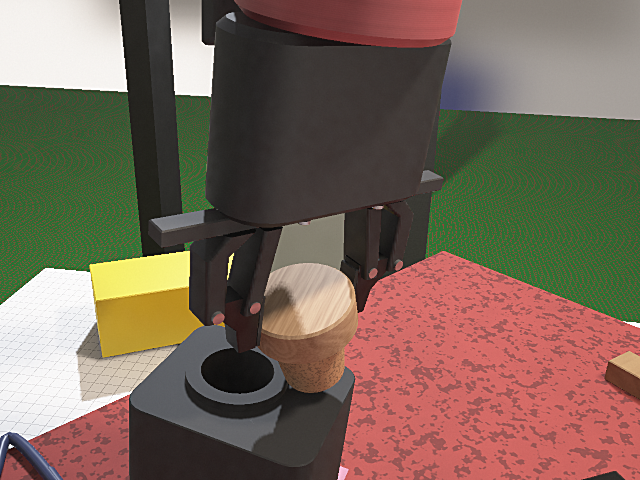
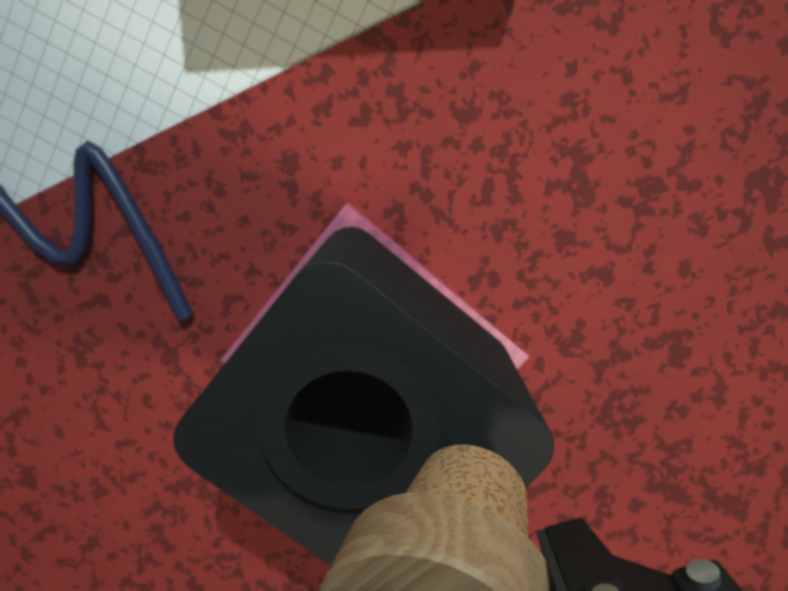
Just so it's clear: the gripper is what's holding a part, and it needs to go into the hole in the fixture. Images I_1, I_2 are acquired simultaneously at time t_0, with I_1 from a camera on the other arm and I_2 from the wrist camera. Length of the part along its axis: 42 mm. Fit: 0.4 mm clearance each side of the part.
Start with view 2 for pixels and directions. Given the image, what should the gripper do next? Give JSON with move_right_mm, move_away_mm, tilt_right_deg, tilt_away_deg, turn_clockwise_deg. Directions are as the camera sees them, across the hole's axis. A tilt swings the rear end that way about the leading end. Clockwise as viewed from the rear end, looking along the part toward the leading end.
{"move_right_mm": -29.9, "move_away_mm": -13.8, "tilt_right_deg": 18, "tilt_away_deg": -6, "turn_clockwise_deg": 0}
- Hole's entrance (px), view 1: x=237, y=369
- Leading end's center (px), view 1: x=314, y=368
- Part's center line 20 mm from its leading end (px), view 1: x=307, y=336
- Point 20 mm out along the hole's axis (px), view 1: x=240, y=331
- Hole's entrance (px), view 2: x=348, y=430
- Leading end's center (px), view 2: x=471, y=490
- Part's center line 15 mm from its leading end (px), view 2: x=459, y=535
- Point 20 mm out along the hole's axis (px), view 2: x=340, y=476
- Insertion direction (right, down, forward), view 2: [0.01, -0.25, 0.97]
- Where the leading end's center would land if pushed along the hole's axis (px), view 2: x=468, y=476
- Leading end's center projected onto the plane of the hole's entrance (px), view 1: x=312, y=379
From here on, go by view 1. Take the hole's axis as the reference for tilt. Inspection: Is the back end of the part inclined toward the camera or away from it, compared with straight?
The back end is inclined 12° toward the camera.
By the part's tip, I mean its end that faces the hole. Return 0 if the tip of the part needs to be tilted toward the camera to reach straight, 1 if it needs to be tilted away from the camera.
0
